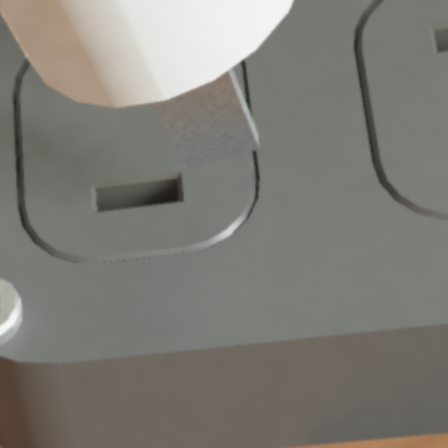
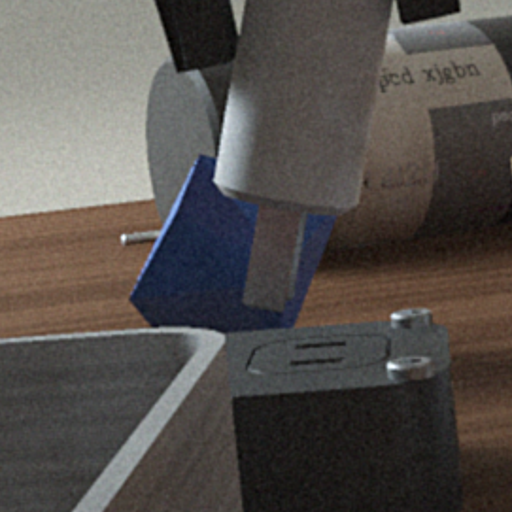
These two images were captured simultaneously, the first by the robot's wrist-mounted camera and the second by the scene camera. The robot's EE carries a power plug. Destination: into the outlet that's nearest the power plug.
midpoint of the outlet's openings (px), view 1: x=132, y=135
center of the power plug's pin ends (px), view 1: x=217, y=91
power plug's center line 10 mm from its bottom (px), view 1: x=185, y=14
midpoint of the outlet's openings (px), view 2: x=319, y=353
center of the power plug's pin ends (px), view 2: x=267, y=302
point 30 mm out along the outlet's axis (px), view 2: x=299, y=157
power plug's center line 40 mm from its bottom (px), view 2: x=311, y=47
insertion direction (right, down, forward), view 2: [0.10, 0.99, 0.03]
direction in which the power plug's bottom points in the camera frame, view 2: [-0.16, 0.98, 0.05]
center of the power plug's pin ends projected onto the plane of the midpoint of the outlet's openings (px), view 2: x=273, y=352
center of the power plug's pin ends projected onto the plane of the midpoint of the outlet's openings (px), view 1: x=216, y=151

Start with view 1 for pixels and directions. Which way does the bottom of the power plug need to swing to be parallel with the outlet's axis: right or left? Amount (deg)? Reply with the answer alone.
left, 15 deg

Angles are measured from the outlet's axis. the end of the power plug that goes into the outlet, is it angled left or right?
right

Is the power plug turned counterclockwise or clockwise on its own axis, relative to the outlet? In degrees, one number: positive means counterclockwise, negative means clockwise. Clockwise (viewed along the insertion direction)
-2

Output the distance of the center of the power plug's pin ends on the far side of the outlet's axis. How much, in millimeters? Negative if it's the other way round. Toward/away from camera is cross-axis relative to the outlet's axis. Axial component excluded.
-2.6

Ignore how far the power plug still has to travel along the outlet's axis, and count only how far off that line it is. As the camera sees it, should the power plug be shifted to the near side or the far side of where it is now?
the far side

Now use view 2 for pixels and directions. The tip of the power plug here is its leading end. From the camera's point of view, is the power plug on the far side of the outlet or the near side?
The far side
